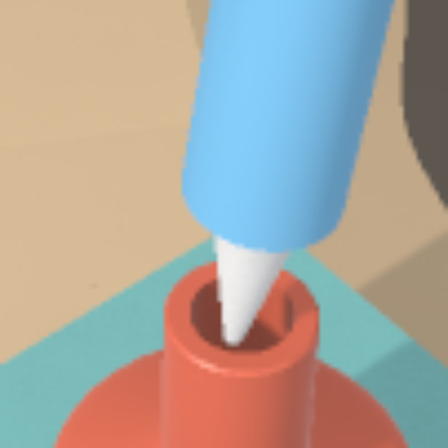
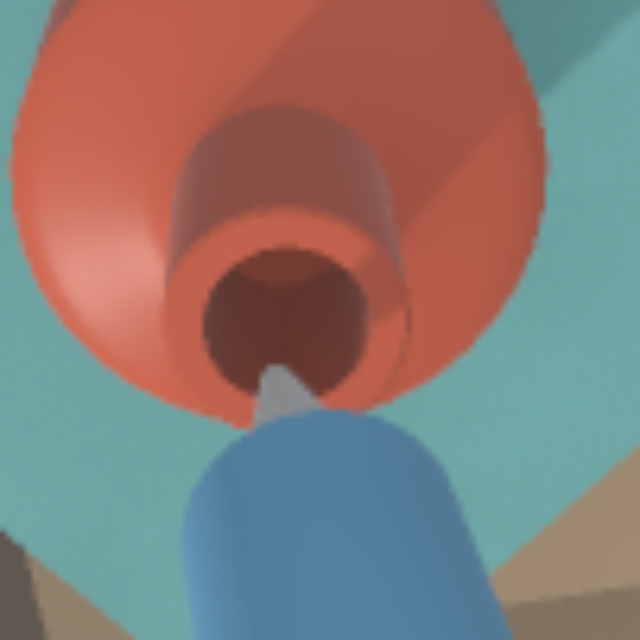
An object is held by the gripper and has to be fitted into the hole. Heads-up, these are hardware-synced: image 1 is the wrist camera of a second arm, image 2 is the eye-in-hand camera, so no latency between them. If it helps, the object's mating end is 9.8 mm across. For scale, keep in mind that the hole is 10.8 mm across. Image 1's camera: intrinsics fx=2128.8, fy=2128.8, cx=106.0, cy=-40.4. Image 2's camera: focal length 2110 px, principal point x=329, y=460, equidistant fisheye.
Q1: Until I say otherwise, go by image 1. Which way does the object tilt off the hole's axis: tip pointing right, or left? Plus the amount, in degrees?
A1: 6° left
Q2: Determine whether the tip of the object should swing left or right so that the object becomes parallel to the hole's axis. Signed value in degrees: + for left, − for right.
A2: -6
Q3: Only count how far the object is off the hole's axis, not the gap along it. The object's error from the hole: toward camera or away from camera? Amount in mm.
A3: Toward camera, 3.4 mm.
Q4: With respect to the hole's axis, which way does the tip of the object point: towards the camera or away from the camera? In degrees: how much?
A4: 0°
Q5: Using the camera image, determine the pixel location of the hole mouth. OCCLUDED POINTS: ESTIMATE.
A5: x=242, y=313
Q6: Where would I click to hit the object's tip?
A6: x=233, y=336
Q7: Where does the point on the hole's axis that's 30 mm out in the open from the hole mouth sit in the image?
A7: x=253, y=96
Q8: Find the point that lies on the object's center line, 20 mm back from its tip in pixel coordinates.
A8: x=261, y=199
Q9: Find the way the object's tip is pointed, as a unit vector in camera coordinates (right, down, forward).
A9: [-0.10, 0.77, 0.63]
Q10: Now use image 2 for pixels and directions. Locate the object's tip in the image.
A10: x=276, y=377
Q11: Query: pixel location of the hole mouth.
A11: x=286, y=326
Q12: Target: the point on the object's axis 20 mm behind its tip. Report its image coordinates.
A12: x=318, y=527
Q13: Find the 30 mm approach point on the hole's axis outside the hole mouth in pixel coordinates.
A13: x=299, y=560
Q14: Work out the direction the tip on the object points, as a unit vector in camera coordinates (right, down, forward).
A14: [-0.14, -0.45, 0.88]
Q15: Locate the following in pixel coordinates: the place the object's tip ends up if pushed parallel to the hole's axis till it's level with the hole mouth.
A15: x=276, y=376
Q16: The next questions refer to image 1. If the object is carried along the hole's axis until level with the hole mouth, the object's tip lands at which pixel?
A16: x=233, y=338
